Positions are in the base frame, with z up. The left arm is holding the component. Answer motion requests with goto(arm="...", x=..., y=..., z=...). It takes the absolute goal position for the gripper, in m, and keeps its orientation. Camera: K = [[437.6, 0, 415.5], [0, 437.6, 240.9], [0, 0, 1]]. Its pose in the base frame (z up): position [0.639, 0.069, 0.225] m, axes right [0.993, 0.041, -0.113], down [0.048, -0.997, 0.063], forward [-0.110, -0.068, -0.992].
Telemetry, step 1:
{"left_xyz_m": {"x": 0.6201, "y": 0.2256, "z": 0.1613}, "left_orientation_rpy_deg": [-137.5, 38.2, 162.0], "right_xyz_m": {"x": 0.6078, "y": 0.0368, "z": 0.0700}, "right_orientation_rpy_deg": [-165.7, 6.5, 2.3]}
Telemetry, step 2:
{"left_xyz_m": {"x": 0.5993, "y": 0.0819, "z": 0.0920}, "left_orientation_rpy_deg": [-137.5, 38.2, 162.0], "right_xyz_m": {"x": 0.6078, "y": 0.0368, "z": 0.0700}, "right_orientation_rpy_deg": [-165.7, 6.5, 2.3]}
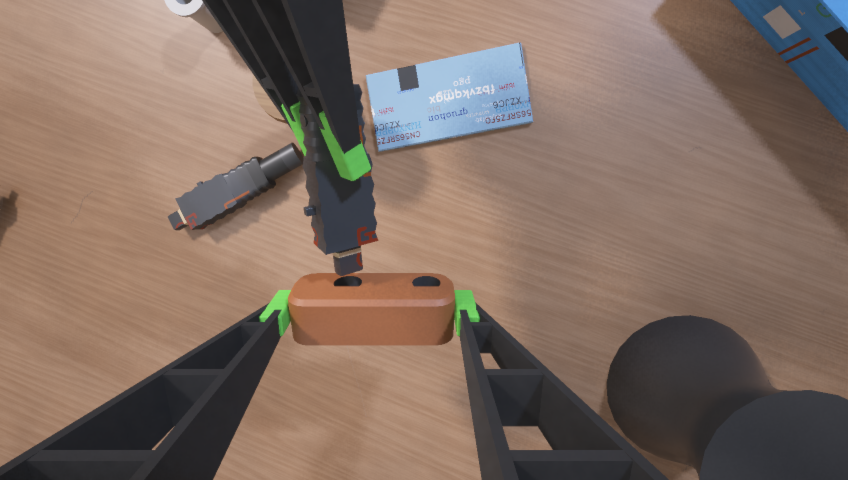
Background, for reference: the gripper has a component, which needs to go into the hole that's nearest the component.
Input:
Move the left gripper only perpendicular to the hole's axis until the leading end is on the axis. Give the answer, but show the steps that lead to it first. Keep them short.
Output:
Now at {"x": 0.5993, "y": 0.0819, "z": 0.0920}
Move by {"x": -0.0008, "y": 0.0001, "z": -0.0003}
x: 0.5993 - 0.0008 = 0.5985
y: 0.0819 + 0.0001 = 0.0820
z: 0.0920 - 0.0003 = 0.0917
Final answer: goto(arm="left", x=0.5985, y=0.0820, z=0.0917)

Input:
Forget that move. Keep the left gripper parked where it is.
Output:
goto(arm="left", x=0.5993, y=0.0819, z=0.0920)

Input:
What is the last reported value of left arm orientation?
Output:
[-137.5, 38.2, 162.0]
